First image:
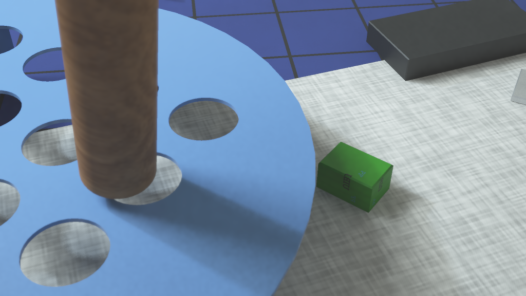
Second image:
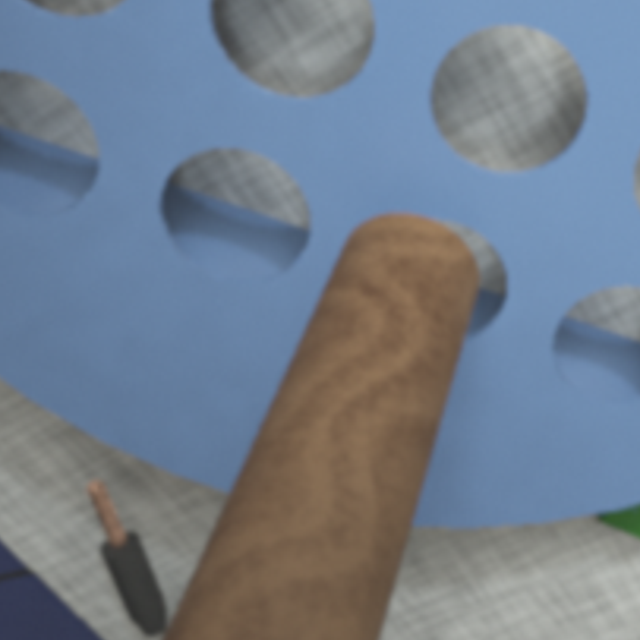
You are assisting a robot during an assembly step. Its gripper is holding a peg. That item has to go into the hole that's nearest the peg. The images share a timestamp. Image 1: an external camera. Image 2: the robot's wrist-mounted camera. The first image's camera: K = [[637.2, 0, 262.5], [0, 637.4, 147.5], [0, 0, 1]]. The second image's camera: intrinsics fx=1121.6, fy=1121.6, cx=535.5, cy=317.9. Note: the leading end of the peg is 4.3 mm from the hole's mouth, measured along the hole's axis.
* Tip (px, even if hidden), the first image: x=118, y=171
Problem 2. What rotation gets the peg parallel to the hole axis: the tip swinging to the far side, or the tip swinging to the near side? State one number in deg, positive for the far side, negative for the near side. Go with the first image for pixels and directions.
-11
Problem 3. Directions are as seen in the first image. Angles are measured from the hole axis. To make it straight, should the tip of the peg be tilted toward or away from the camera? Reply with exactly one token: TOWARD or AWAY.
TOWARD
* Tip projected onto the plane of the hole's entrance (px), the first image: x=120, y=182
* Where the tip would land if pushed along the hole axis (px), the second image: x=414, y=253
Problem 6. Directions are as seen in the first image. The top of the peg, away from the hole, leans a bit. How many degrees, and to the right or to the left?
4° to the right
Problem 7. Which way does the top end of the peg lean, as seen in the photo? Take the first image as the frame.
Right
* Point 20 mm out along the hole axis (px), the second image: x=428, y=346
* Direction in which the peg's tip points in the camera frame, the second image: [0.13, -0.62, 0.77]
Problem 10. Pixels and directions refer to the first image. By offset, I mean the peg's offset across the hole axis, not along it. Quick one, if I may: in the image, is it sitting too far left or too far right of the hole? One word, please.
left
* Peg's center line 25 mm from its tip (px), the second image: x=376, y=364
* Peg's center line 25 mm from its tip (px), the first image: x=115, y=117
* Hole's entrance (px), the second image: x=435, y=284
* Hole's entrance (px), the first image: x=142, y=176
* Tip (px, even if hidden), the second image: x=412, y=265
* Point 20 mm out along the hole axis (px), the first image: x=134, y=127
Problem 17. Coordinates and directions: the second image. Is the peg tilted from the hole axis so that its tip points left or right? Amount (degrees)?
7° right
